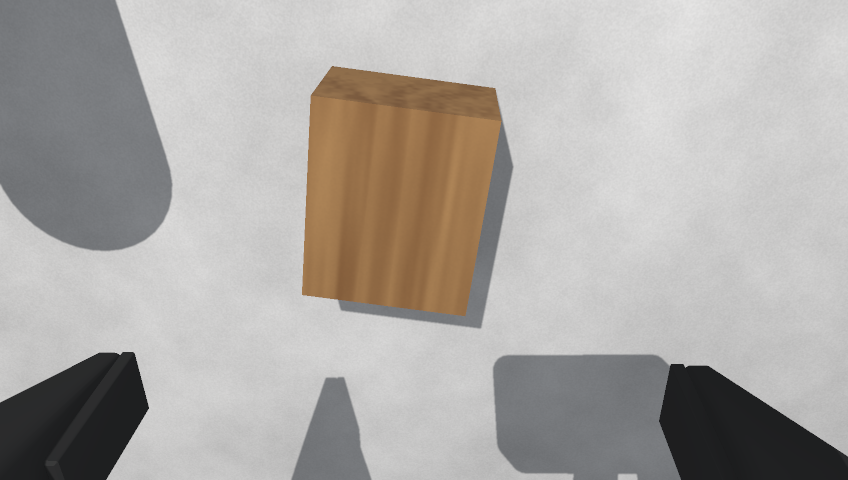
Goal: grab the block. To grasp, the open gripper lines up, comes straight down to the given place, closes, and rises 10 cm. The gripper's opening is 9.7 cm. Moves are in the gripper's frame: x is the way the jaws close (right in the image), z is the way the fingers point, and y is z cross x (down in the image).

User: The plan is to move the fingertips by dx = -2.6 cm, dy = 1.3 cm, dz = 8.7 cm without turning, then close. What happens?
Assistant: It's held firmly, and lifts cleanly.

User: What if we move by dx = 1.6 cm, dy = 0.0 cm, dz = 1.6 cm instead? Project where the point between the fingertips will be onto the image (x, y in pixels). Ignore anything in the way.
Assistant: (483, 335)

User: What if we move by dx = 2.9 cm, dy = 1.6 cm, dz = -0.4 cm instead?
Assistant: (554, 468)

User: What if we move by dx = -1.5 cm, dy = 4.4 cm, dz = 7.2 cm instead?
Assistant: (372, 344)

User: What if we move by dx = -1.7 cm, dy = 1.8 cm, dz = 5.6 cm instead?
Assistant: (353, 302)

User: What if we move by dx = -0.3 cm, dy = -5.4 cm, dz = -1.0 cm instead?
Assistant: (362, 122)

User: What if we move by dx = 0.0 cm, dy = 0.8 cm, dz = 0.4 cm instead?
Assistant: (401, 405)

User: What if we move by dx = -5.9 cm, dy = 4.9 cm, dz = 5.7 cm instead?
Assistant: (221, 384)
